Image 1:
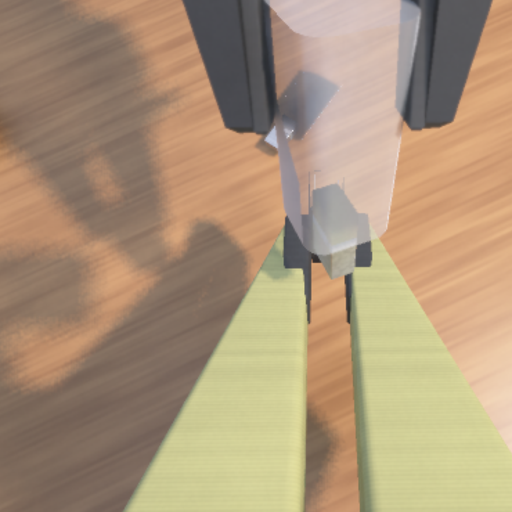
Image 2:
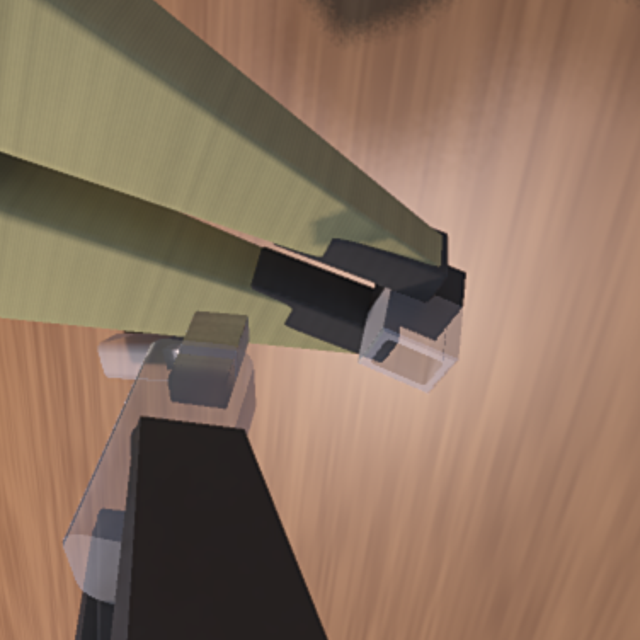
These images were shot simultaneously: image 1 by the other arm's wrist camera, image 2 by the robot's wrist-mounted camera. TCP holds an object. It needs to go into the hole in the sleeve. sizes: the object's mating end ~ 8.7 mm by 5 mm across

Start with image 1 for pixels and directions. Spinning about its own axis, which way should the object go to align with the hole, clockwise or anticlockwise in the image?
It should go clockwise.
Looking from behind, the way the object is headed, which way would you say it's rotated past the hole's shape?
Counterclockwise.
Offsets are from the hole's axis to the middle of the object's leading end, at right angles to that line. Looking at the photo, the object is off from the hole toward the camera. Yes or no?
Yes
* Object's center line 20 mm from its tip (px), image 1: (335, 183)
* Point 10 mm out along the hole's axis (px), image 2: (399, 405)
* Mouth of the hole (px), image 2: (406, 362)
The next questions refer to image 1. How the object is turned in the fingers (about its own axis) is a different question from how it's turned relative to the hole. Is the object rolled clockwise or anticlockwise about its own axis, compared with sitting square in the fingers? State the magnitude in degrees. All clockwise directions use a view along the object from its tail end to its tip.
23° anticlockwise
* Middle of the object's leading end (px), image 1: (333, 260)
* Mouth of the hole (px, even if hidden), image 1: (326, 185)
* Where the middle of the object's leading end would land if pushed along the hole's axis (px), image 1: (333, 283)
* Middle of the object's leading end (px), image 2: (222, 324)
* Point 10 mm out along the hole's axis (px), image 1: (325, 154)
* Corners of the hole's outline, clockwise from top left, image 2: (387, 338), (444, 363), (424, 386), (369, 362)
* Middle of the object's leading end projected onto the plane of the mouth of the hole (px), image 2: (234, 294)
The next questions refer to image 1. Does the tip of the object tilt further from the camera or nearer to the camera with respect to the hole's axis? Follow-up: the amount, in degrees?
2° nearer
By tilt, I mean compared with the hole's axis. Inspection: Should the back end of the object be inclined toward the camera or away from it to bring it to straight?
The back end should be inclined 2° toward the camera.
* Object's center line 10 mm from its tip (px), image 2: (207, 367)
